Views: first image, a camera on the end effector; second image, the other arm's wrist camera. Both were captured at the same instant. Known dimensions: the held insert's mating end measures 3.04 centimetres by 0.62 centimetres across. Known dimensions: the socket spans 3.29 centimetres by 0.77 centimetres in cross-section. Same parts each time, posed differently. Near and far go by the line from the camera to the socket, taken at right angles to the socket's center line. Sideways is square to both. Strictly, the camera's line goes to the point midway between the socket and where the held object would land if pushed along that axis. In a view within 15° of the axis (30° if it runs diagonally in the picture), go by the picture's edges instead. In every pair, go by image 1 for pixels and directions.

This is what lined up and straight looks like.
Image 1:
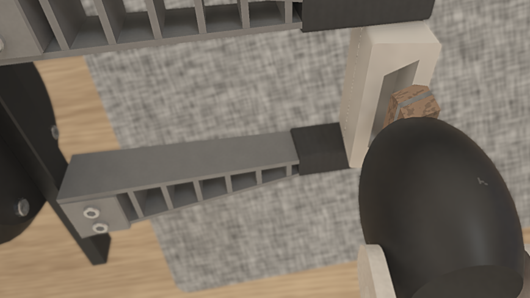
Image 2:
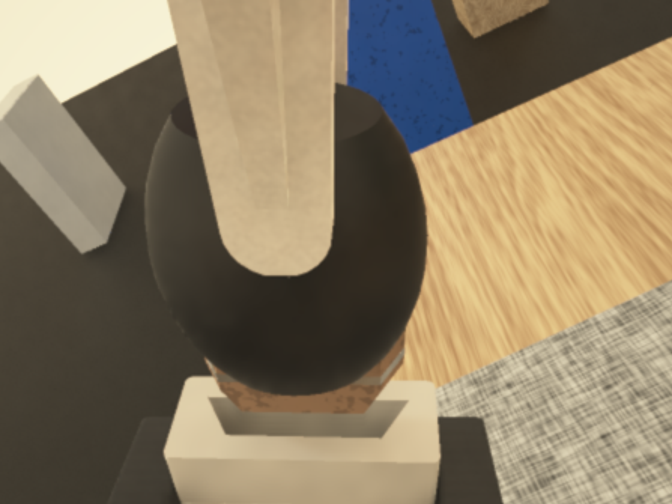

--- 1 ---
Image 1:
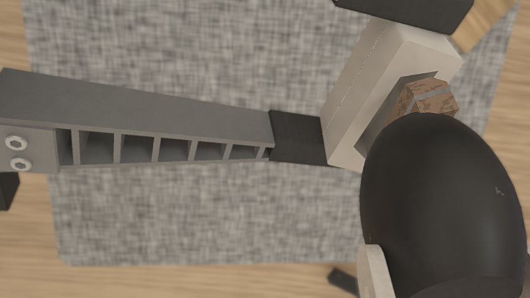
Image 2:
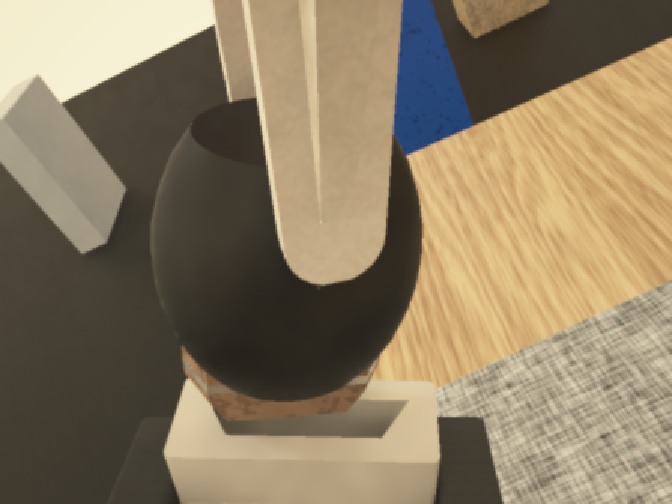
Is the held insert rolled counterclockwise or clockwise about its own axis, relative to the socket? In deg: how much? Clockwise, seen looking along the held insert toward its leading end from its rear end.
Counterclockwise, 12°

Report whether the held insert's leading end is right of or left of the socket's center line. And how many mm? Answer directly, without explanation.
Right, 3.3 mm

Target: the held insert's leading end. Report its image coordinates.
[400, 113]
